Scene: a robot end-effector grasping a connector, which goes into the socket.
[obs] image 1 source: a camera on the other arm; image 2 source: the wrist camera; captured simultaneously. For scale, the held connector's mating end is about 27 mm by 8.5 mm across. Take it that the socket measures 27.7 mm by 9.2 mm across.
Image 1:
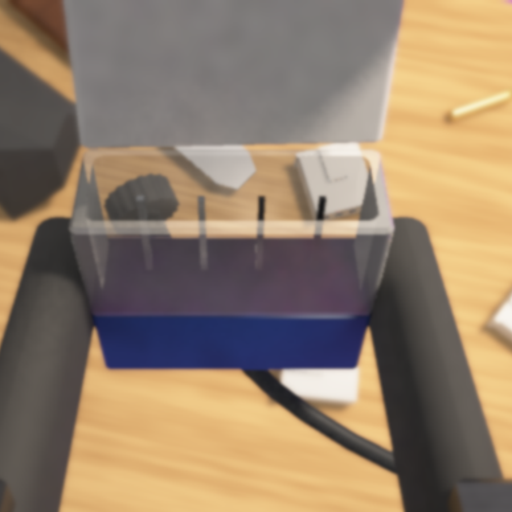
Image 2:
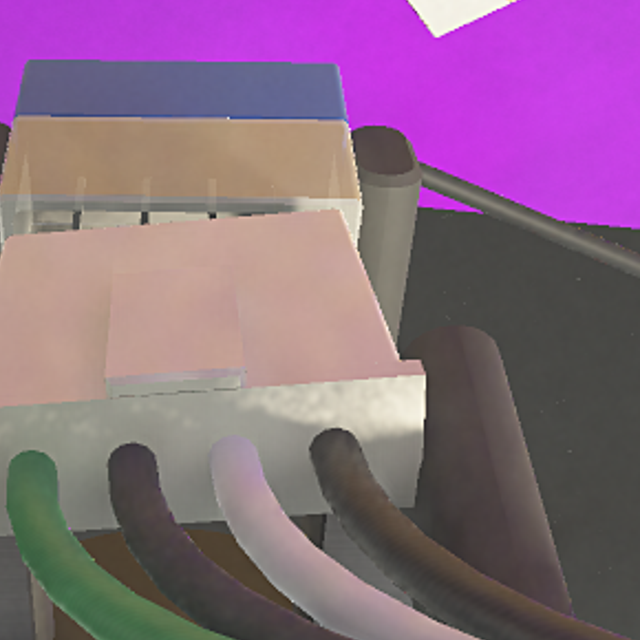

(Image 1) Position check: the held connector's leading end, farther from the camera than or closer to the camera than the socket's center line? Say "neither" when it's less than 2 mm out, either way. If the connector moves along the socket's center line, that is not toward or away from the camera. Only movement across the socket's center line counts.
Farther

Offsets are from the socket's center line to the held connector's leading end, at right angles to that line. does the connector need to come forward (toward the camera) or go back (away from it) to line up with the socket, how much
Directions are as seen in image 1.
forward, 2 mm

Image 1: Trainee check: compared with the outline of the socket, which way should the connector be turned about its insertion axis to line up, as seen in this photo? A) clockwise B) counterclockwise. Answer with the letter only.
A

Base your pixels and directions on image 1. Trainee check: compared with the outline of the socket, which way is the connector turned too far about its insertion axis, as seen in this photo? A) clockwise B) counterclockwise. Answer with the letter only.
B
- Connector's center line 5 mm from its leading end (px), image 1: (231, 73)
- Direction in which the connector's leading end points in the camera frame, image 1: [-0.02, 0.78, 0.62]
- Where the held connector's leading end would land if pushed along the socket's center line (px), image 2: (177, 234)
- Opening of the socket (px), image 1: (231, 186)
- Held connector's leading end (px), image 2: (176, 271)
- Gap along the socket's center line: 5 mm
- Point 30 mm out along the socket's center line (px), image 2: (173, 520)
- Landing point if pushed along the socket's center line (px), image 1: (230, 169)

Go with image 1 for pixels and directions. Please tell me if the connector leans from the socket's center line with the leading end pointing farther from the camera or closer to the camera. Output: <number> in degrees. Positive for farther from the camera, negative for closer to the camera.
-15

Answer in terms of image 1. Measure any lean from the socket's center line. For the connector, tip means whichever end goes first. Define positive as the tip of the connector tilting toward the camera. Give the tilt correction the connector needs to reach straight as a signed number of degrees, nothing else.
-15
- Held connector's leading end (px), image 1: (230, 127)
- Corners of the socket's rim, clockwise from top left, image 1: (94, 155), (369, 155), (380, 221), (82, 221)

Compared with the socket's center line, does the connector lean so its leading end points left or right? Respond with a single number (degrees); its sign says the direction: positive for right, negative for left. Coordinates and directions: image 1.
-1

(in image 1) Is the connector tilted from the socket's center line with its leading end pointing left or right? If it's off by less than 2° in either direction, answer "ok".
ok
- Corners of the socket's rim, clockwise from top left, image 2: (11, 210), (346, 214), (334, 304), (20, 299)
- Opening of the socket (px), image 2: (177, 258)

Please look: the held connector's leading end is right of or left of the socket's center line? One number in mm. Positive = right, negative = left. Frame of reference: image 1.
0

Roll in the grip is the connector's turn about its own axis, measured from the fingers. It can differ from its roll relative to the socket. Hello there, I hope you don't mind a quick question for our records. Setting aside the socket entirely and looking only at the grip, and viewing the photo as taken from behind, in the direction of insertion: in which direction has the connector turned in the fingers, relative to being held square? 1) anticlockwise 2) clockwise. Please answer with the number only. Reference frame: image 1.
1

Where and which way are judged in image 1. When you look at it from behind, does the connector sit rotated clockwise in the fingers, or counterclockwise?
counterclockwise
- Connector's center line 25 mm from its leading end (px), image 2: (181, 421)
